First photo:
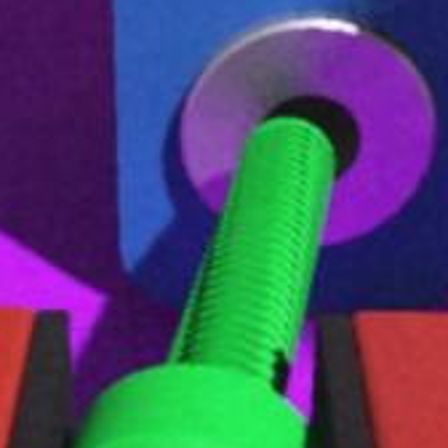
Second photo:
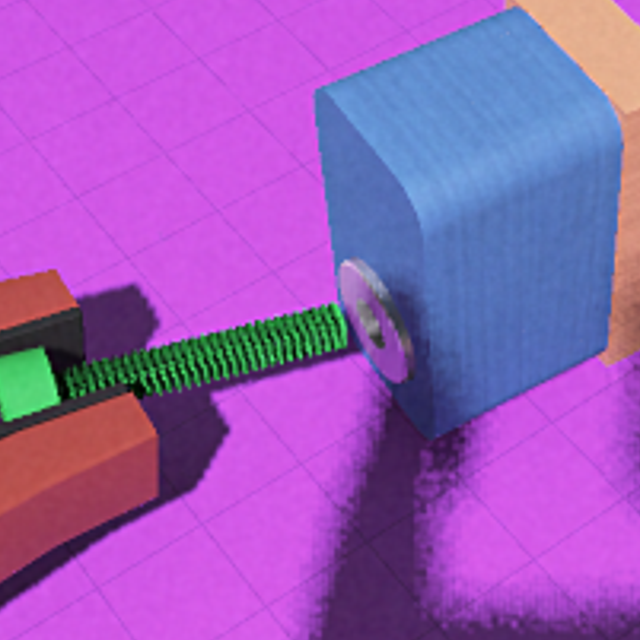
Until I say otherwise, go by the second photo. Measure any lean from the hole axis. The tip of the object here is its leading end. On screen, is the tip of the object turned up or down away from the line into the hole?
down

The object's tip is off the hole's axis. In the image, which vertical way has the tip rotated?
Down

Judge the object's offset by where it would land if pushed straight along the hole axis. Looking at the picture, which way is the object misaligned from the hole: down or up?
Up

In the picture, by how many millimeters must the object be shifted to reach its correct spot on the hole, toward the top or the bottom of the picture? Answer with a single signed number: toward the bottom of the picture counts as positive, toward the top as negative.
+2.0 mm

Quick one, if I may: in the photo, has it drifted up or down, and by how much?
Up, 2.0 mm
